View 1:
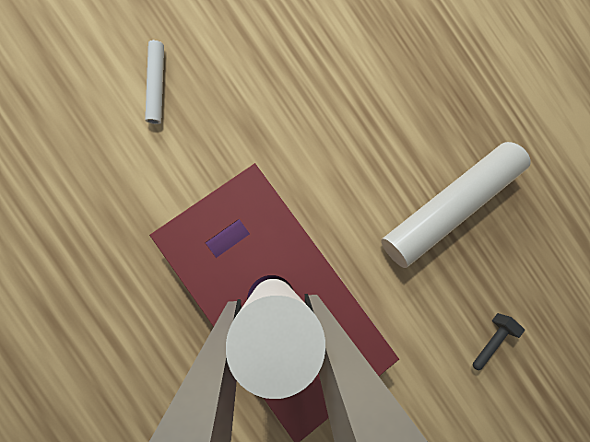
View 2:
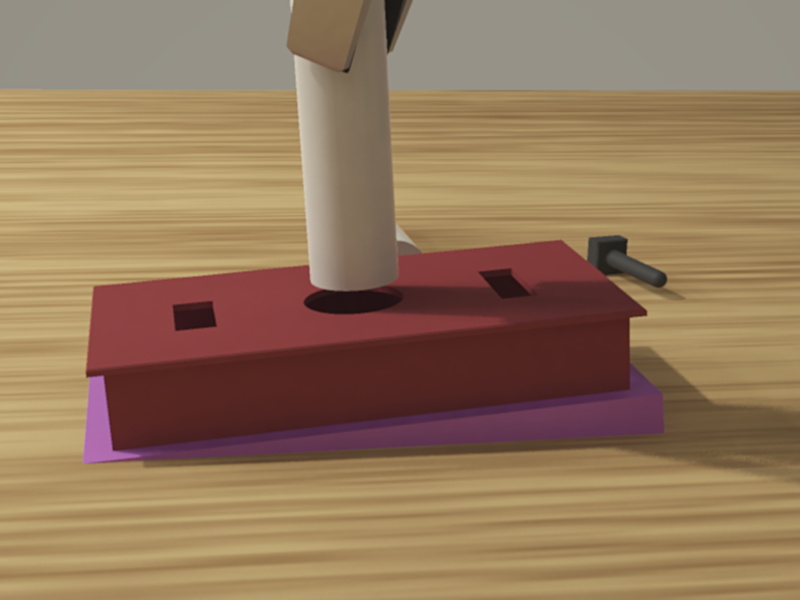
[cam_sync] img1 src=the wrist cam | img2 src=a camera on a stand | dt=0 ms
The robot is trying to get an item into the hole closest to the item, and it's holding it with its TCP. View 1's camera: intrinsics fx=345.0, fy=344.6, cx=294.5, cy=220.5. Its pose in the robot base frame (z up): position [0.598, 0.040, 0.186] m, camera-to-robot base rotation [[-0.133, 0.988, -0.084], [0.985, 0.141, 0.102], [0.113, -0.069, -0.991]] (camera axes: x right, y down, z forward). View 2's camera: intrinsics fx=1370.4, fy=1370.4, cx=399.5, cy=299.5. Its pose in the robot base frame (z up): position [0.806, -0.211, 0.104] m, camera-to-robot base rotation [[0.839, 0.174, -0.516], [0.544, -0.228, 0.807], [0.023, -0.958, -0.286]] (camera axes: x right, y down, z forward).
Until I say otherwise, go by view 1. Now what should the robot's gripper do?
It's lined up and straight, so slide it straight in.
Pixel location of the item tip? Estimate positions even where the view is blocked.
(273, 300)
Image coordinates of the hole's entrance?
(271, 299)
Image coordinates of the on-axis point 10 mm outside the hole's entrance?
(271, 301)
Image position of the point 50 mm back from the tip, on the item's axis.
(274, 314)
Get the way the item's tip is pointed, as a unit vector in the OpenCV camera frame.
[-0.07, 0.13, 0.99]
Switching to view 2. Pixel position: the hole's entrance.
(353, 298)
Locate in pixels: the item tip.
(354, 277)
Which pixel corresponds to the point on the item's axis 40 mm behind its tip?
(344, 114)
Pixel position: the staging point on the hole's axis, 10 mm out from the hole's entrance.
(351, 259)
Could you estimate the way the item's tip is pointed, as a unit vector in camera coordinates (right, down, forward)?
[0.05, 0.95, 0.30]
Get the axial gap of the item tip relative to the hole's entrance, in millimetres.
5.2 mm
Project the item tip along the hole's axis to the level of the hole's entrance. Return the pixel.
(355, 297)
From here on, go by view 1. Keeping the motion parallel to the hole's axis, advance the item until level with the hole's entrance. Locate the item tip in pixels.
(273, 299)
